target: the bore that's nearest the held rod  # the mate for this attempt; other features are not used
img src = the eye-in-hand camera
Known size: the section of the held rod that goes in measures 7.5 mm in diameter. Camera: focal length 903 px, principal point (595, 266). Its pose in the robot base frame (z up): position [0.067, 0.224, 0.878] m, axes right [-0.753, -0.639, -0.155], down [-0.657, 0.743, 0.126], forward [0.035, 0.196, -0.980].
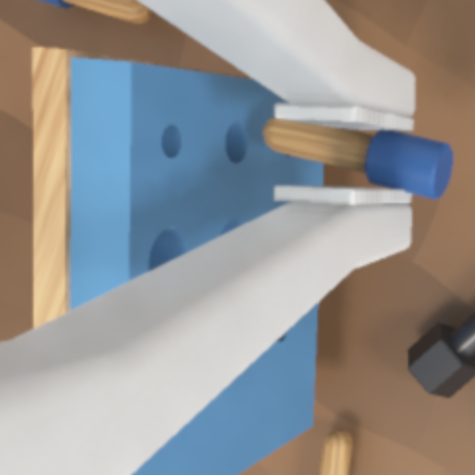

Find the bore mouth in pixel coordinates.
(236, 142)

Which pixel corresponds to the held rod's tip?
(266, 129)

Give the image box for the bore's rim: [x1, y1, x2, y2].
[225, 121, 247, 163]

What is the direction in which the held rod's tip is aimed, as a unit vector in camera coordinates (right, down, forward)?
[-0.96, -0.24, 0.12]

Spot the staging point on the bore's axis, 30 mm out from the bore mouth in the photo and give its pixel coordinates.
(384, 155)

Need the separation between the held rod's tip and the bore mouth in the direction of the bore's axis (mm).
5.4 mm

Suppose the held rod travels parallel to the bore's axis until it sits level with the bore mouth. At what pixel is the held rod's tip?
(240, 127)

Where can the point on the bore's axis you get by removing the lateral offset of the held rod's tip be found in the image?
(263, 145)

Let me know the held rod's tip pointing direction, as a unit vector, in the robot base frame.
[0.89, 0.46, 0.00]

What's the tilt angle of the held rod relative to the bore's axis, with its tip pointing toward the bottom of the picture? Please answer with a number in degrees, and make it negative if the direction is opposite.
-8

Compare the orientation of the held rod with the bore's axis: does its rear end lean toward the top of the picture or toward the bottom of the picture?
down

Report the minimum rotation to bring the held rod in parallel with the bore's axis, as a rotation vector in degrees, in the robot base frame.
[0, 0, 8]

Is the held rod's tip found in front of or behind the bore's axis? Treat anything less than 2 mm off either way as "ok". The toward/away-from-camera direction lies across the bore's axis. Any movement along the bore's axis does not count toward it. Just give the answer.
ok

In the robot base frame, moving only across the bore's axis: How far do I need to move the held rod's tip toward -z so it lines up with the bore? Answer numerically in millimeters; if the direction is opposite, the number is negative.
-1.0
